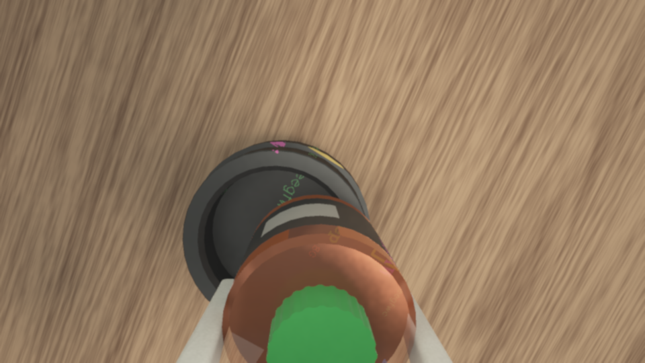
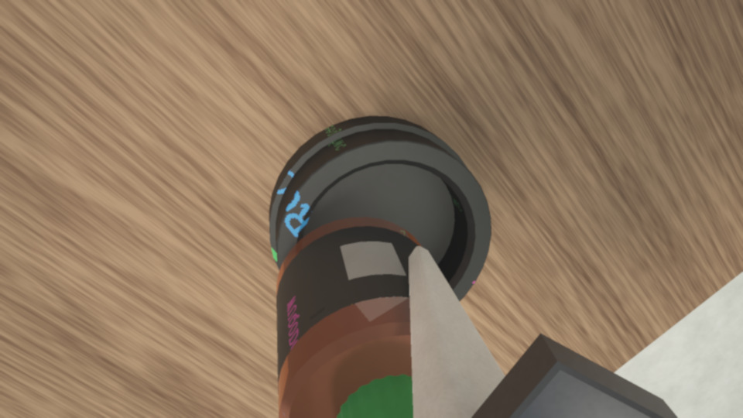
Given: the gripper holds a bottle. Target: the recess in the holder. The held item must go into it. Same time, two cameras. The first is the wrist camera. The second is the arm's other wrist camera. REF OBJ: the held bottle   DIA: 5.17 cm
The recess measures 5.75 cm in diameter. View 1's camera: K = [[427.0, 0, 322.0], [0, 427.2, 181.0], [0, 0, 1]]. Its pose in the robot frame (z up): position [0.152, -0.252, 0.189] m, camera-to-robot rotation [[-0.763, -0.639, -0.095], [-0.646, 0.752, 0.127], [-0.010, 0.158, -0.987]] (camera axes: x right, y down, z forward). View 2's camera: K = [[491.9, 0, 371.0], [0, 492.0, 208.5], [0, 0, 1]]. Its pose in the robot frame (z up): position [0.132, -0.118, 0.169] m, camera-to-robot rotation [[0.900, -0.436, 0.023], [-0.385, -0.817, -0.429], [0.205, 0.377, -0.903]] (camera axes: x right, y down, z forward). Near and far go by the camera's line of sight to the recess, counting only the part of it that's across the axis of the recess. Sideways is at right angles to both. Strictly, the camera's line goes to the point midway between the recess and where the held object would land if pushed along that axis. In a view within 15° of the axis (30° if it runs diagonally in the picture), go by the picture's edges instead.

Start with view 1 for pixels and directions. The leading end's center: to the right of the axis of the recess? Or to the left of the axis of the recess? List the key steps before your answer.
Leading end at (315, 258), recess at (275, 243)
Gap along the axis ≈ 1.3 mm
Pushed straight in, it lands at (315, 257)
Its miss has a component of 41.7 px to the right
Scale that way ≈ 2.55 px/mm
Offset = 41.7 / 2.55 = 16.4 mm
Answer: right

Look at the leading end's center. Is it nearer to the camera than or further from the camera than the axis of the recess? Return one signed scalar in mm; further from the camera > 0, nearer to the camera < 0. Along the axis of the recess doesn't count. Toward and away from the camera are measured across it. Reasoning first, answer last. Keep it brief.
View 1: leading end at (315, 258), recess at (275, 243)
View 2: leading end at (354, 283), recess at (388, 248)
Let g be the gap along the axis, d the offset away from view 1's camera, and s the offset to the right in view 1
s ≈ 16.4 mm
In view 1 it looks 0.0 mm out along the axis: 0.32 g + 0.94 d - 0.14 s = 0.0
In view 2 it looks 5.1 mm out along the axis: 0.51 g - 0.78 d + 0.37 s = 5.1
Solving: g = 1.2 mm, d = 2.0 mm
Answer: 2.0
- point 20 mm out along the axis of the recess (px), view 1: (268, 261)
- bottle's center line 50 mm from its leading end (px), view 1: (319, 320)
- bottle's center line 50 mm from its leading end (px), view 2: (385, 396)
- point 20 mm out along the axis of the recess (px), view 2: (404, 278)
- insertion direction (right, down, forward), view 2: [-0.21, -0.38, 0.90]
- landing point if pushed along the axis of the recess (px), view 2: (353, 281)
